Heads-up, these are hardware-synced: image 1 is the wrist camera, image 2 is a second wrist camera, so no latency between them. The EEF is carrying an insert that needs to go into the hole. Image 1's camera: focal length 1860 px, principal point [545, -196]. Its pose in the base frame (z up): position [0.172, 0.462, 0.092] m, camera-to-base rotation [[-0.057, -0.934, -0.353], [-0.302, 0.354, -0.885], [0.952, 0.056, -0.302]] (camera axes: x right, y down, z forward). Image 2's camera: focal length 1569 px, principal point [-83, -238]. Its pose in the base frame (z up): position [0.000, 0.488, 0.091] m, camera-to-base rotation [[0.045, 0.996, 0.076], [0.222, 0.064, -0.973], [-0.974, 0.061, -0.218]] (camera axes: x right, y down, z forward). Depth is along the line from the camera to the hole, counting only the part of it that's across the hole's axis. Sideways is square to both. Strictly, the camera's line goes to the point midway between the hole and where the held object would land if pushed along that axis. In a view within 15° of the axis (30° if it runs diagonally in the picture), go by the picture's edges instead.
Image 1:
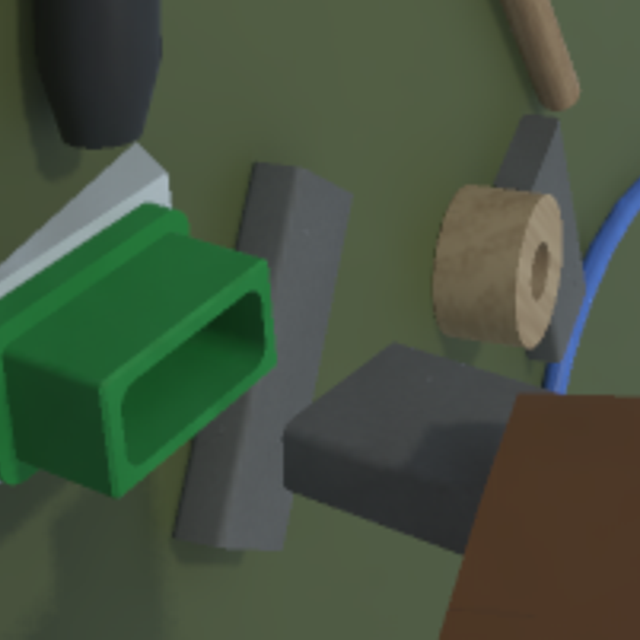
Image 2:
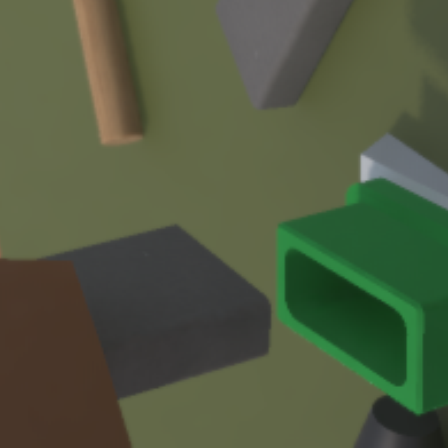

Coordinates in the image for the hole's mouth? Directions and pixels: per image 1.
[197, 375]
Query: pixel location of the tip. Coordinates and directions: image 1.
[343, 413]
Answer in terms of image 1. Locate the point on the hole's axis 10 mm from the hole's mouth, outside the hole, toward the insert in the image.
[289, 407]
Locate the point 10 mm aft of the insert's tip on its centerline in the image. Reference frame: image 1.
[440, 446]
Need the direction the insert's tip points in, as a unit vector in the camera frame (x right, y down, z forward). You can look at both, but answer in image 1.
[-0.87, -0.12, 0.49]
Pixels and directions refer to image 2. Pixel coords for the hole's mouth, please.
[342, 314]
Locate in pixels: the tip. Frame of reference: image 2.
[218, 287]
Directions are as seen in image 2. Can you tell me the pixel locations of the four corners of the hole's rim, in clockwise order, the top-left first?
[284, 242], [407, 316], [406, 393], [284, 312]
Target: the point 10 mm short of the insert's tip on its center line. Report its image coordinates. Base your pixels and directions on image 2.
[134, 310]
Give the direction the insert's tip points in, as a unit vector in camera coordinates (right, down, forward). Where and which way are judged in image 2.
[0.90, -0.09, 0.42]
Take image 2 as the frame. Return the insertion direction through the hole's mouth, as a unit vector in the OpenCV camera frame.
[0.90, -0.09, 0.42]
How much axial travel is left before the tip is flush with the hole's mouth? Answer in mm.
11.6 mm
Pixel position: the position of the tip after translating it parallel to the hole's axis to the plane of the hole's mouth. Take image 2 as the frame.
[309, 262]
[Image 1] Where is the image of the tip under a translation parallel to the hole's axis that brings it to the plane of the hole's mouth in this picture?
[238, 377]
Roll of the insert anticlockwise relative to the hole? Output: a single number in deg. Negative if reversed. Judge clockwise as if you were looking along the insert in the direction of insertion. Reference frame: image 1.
-5
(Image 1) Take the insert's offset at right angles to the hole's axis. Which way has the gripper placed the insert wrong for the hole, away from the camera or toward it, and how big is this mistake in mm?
Away from the camera, 6.1 mm.
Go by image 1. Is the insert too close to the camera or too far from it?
Too far
